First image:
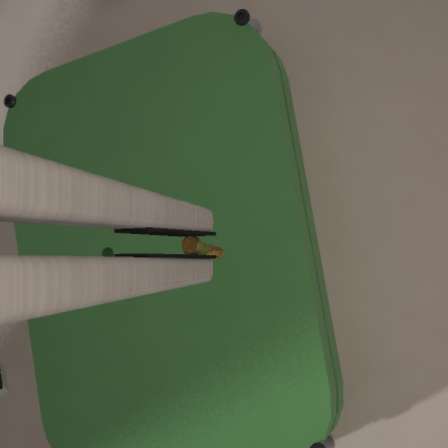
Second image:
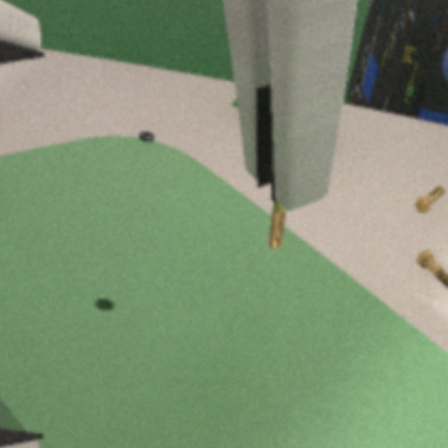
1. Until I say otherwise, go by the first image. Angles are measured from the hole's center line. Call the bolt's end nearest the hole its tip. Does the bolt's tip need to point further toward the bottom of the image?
No

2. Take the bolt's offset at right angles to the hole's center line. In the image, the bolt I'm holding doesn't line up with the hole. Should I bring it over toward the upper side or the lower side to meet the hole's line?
lower

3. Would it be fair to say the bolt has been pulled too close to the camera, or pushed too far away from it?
pulled

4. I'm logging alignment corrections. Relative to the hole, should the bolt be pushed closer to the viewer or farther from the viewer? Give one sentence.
It should be pushed farther from the viewer.

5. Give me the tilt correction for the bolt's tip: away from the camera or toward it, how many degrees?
Away from the camera, 4°

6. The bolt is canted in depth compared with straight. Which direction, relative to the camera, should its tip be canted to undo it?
Away from the camera
